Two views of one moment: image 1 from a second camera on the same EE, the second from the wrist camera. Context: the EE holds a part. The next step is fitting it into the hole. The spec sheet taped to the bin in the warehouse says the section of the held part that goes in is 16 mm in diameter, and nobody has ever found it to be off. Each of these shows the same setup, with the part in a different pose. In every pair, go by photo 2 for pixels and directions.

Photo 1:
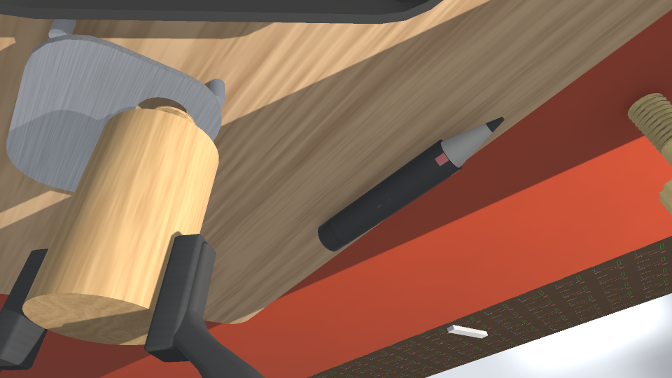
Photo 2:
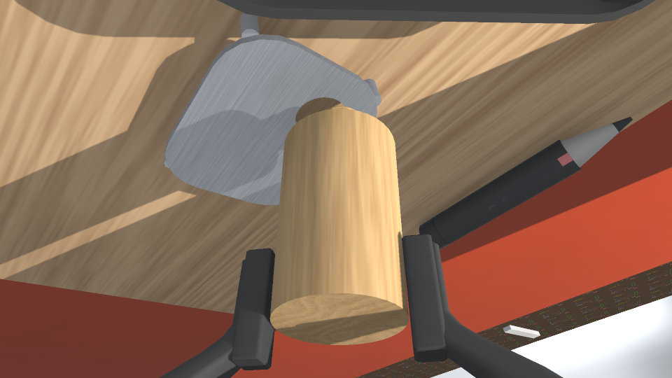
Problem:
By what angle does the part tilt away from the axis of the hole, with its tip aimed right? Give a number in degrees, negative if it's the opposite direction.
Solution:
10
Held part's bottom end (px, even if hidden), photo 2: (339, 123)
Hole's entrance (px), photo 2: (321, 118)
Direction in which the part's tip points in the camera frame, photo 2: [0.01, -0.79, 0.62]

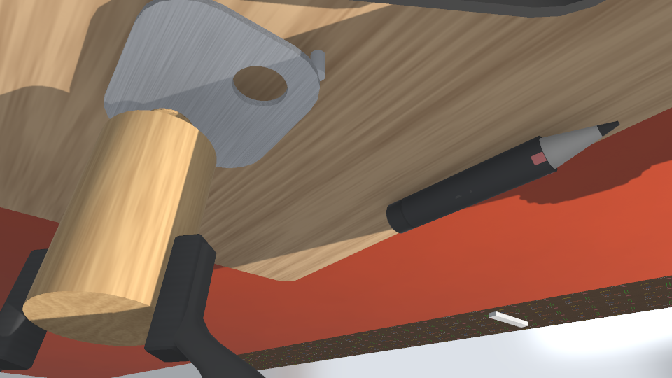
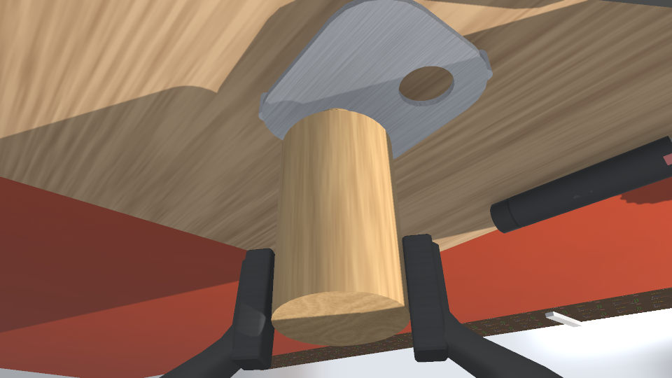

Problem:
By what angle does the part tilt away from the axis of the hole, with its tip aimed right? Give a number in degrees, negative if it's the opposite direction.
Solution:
-1
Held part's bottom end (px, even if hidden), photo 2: (336, 126)
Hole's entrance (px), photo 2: (426, 87)
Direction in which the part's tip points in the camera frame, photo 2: [-0.02, -0.77, 0.63]
